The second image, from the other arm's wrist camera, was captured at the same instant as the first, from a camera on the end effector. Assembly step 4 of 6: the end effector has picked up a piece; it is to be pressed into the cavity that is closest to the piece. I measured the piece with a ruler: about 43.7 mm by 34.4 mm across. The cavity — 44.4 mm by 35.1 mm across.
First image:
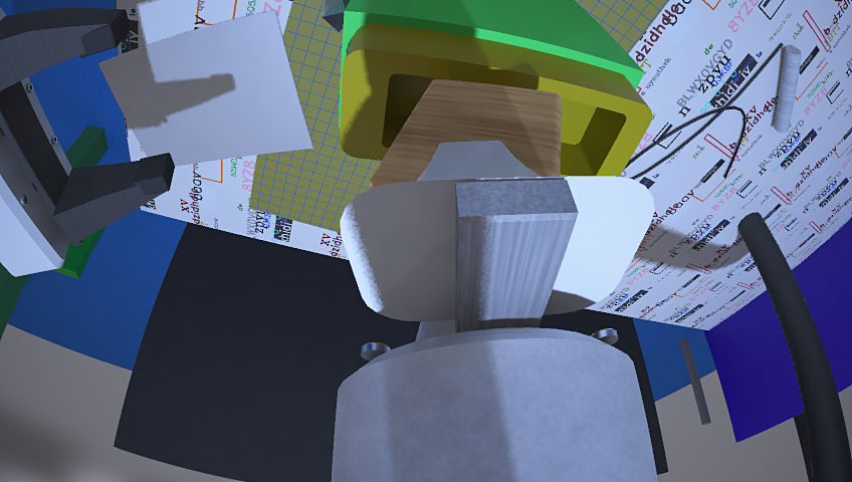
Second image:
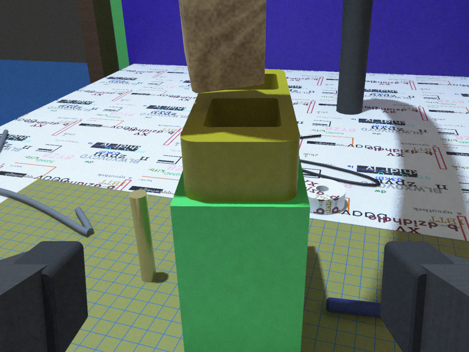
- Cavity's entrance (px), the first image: (441, 119)
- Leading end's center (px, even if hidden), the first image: (493, 127)
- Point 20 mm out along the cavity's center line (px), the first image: (443, 149)
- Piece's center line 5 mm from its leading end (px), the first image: (491, 135)
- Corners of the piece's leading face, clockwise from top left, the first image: (434, 80), (559, 94), (546, 173), (436, 157)
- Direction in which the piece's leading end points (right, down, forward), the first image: [0.27, -0.72, 0.64]
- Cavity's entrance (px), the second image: (243, 111)
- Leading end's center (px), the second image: (222, 67)
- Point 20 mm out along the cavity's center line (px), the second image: (243, 70)
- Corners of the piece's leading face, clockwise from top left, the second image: (186, 51), (246, 45), (263, 85), (194, 93)
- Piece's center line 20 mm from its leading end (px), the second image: (220, 29)
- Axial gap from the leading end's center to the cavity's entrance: 17.8 mm
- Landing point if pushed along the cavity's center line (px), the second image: (223, 101)
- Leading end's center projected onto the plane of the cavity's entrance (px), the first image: (487, 101)
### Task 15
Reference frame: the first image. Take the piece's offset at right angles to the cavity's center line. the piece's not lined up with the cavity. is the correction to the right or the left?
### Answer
to the left
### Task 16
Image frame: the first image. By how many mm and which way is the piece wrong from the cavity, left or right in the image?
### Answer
18.5 mm right
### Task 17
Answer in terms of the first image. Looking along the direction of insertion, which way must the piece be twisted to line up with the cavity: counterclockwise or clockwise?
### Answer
clockwise
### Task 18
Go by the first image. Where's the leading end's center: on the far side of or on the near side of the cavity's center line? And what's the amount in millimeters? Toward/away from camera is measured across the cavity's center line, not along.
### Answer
4.9 mm to the near side
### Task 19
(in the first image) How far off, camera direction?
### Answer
4.9 mm too close to the camera.
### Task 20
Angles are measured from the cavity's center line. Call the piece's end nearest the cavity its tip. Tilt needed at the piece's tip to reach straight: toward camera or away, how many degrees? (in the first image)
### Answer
Toward, 6°
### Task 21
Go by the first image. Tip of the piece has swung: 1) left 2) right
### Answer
2
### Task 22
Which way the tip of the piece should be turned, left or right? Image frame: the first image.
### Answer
It should be turned to the left.
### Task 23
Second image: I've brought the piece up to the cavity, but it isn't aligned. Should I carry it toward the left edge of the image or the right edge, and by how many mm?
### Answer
The right edge, 10.0 mm
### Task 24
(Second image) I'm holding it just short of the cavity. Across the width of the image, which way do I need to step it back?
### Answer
To the right.
